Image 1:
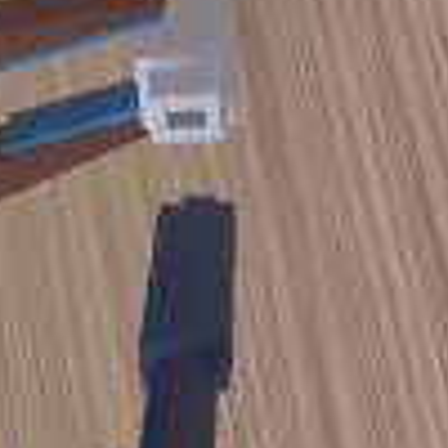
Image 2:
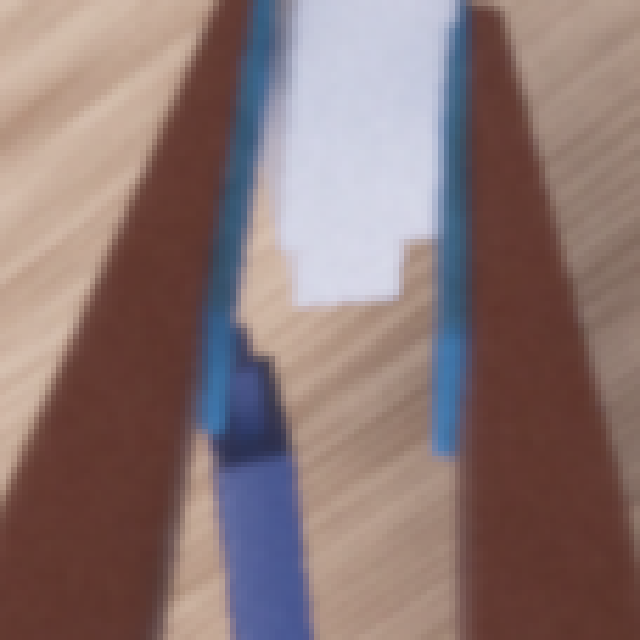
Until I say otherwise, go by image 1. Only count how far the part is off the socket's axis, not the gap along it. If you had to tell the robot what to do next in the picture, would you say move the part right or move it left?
I'd say move it left.

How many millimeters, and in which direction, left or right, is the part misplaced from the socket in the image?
1.8 mm, right

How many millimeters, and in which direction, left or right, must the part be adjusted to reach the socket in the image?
1.8 mm, left

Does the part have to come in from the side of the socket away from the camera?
Yes

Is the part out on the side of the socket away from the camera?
Yes

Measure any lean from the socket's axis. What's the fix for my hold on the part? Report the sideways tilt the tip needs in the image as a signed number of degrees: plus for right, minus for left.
-2°

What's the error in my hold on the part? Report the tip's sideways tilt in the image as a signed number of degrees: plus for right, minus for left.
2°

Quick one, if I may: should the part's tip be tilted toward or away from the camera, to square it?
Toward

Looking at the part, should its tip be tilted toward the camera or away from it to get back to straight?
toward

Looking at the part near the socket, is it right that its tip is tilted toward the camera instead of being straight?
No
